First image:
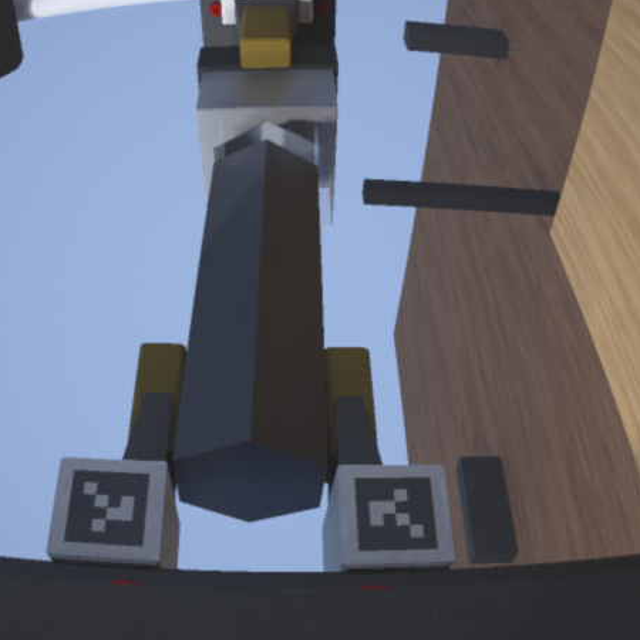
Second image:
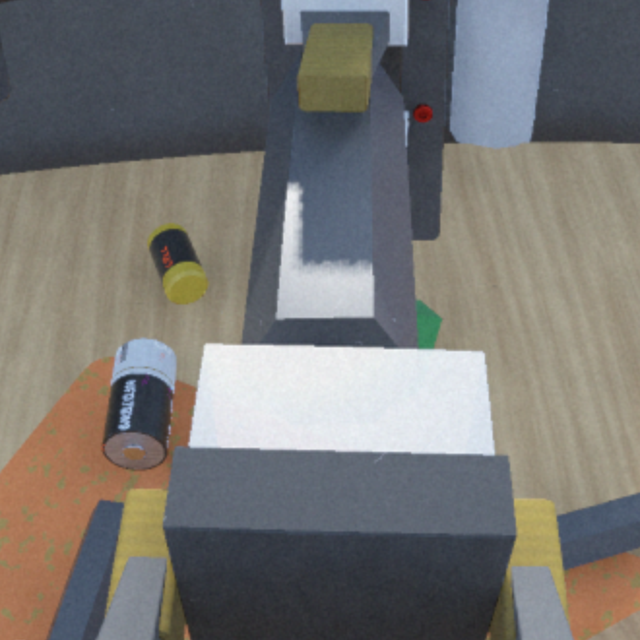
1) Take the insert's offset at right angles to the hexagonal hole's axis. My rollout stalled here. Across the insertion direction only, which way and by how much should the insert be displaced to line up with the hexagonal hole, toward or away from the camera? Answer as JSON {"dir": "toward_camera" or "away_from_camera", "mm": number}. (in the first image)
{"dir": "away_from_camera", "mm": 2.4}

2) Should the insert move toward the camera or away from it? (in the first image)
away

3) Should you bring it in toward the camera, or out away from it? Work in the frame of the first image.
Out away from it

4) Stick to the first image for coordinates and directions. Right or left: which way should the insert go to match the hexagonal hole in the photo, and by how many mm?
Right, 0.8 mm

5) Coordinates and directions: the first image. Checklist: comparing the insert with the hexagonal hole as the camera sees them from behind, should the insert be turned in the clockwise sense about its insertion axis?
No

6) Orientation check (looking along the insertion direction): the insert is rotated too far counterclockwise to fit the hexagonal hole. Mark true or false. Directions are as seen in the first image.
False
